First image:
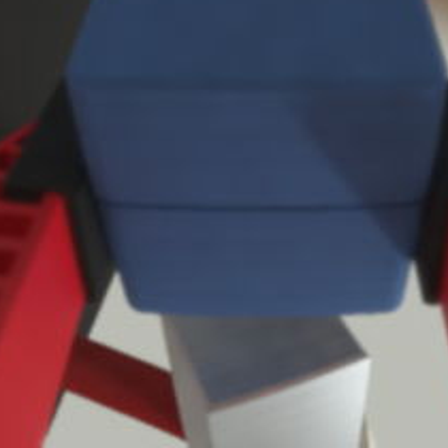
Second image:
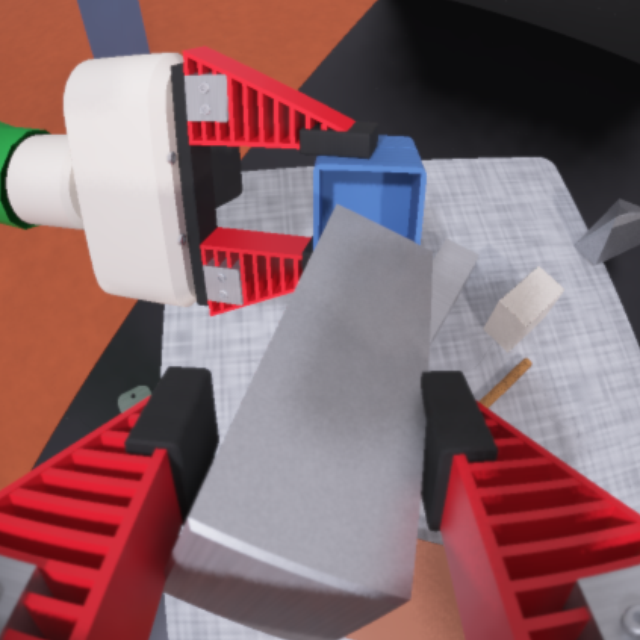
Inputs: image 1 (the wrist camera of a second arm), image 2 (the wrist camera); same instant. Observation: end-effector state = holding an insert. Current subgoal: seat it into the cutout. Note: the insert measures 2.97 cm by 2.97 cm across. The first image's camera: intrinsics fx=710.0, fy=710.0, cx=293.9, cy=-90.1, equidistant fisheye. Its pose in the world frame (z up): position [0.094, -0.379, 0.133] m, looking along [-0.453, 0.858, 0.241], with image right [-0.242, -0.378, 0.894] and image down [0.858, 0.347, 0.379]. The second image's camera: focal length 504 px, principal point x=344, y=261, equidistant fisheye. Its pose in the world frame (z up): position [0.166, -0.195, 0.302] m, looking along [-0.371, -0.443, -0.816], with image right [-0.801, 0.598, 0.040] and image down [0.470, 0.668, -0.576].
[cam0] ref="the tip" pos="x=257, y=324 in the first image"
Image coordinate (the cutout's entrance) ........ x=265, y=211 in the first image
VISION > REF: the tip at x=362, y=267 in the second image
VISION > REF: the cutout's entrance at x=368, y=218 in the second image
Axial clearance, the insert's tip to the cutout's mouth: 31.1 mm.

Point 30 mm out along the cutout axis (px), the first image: x=268, y=311
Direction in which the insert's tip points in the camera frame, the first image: [0.00, -0.95, -0.31]
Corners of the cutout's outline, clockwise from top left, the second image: x=319, y=169, x=421, y=173, x=412, y=262, x=318, y=260
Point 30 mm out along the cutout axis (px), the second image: x=370, y=259
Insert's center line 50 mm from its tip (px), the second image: x=330, y=382
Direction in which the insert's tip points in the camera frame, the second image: [0.16, -0.47, 0.87]
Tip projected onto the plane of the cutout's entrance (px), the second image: x=361, y=223
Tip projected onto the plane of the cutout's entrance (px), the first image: x=251, y=222
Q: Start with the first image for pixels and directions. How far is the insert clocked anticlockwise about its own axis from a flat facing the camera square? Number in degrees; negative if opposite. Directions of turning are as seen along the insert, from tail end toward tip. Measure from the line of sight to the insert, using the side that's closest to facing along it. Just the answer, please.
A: -20
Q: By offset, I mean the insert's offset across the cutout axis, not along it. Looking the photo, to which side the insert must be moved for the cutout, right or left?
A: Right
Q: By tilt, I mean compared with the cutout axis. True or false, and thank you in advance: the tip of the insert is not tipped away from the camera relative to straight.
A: False
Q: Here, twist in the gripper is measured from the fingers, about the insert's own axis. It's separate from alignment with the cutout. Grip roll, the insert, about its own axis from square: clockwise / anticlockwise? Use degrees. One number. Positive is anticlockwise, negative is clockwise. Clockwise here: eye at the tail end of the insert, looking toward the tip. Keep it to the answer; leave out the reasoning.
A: -23
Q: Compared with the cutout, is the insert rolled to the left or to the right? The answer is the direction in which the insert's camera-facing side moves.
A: Right
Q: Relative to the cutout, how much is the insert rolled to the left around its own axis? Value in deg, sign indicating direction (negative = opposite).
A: -23
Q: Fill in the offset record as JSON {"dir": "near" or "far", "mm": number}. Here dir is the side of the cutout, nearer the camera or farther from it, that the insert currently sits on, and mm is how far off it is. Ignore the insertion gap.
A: {"dir": "near", "mm": 2.1}
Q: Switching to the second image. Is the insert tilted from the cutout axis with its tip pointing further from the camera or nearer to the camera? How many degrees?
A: Further, 1 degree
